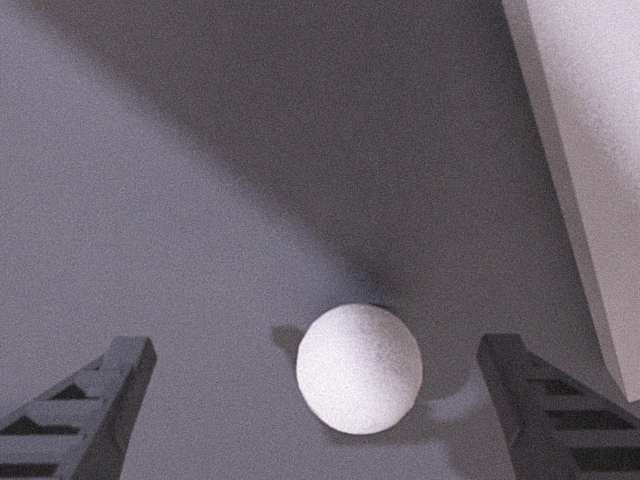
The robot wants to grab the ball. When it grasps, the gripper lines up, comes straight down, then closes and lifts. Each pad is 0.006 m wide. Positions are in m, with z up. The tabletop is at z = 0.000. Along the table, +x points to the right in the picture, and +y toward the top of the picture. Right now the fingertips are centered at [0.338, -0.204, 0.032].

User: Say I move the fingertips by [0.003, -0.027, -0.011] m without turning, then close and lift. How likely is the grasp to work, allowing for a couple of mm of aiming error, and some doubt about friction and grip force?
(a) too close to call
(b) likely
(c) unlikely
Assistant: b

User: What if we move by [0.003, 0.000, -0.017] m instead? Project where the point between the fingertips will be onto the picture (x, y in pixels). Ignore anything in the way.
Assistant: [329, 293]

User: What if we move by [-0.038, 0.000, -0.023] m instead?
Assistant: [173, 279]

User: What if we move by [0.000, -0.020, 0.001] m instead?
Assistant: [317, 400]

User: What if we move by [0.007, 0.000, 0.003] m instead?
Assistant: [346, 356]

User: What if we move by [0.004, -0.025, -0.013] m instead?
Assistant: [330, 367]
